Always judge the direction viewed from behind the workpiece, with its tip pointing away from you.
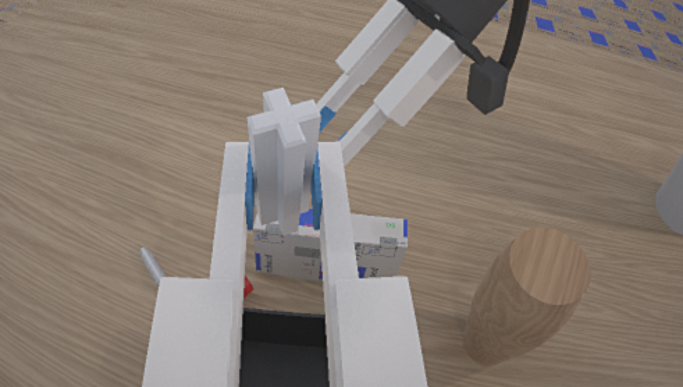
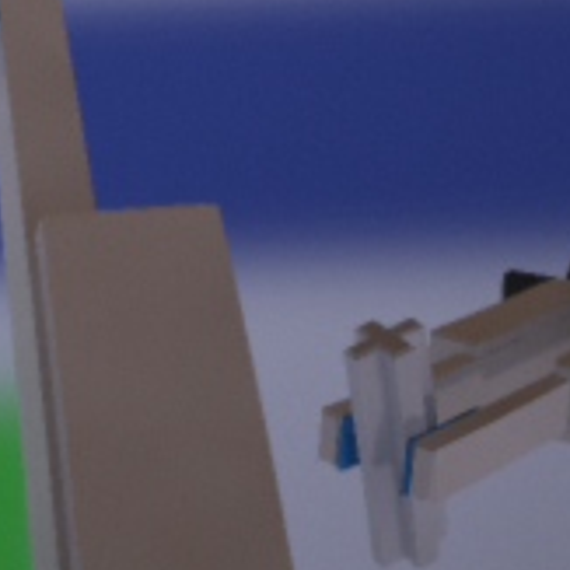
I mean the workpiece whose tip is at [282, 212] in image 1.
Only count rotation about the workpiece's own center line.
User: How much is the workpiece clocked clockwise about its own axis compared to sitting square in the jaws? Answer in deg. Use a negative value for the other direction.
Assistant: -18
